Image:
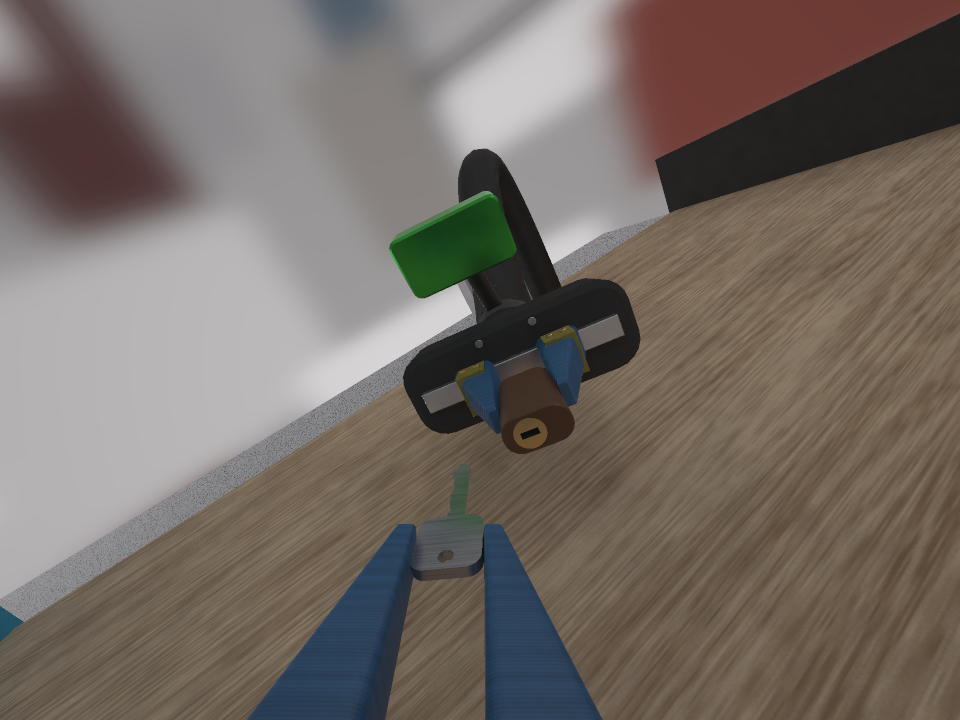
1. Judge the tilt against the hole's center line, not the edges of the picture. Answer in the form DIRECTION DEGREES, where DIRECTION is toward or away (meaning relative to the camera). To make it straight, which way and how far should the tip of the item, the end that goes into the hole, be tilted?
toward 2
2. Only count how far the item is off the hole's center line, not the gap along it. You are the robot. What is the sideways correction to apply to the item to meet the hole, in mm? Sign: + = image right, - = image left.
+25.1 mm
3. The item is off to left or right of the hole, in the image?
Left
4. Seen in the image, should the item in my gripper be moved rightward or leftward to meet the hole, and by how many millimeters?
Rightward, 25.1 mm
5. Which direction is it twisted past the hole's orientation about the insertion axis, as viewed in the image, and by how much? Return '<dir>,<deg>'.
clockwise,15
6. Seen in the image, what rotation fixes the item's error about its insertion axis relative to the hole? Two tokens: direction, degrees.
anticlockwise 15
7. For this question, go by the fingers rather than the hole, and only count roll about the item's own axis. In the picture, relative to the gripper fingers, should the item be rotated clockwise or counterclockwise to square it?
It should be rotated clockwise.
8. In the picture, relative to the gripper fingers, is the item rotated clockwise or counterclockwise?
It's rotated counterclockwise.
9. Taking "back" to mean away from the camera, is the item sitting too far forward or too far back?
too far back
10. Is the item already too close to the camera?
No
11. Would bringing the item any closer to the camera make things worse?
No
